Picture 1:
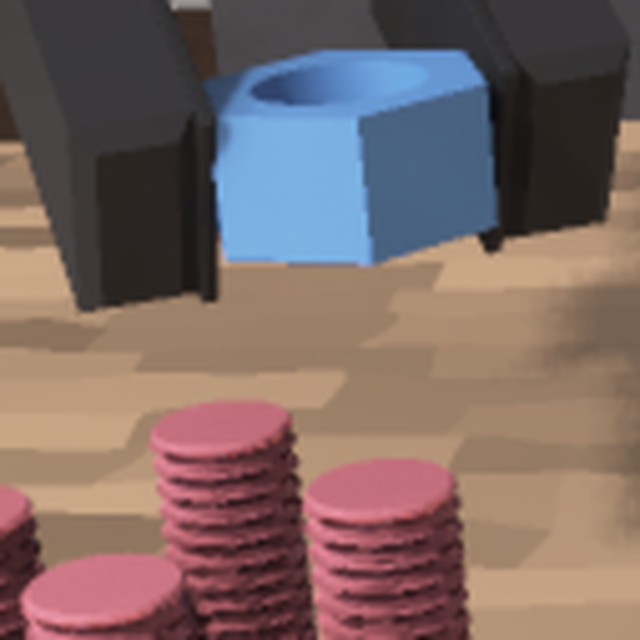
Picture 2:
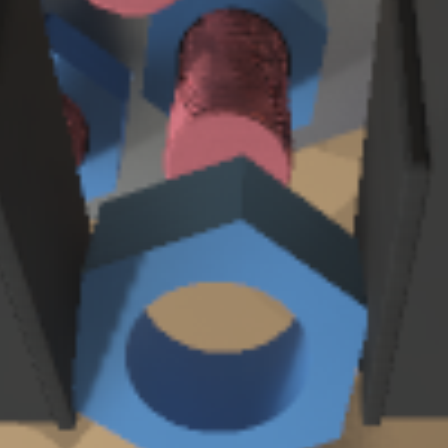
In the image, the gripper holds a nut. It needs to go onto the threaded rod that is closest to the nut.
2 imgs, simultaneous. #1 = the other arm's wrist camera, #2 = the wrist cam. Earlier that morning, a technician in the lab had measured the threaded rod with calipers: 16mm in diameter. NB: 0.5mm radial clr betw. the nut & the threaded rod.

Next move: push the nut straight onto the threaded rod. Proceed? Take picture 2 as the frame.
Yes. It's lined up and straight, so slide it straight on.
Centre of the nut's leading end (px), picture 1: [353, 224]
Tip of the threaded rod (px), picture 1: [380, 484]
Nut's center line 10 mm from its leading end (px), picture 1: [342, 120]
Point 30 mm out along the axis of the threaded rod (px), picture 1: [349, 188]
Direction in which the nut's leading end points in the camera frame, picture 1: [0.09, 0.90, 0.43]
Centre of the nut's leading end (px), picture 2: [222, 284]
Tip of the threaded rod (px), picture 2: [228, 170]
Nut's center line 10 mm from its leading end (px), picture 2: [219, 338]
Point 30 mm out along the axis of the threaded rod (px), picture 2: [221, 302]
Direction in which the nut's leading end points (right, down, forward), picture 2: [-0.07, -0.54, 0.84]
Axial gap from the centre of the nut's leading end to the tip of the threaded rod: 26.5 mm
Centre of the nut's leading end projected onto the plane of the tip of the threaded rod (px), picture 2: [228, 170]
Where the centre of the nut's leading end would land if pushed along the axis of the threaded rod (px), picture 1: [380, 484]
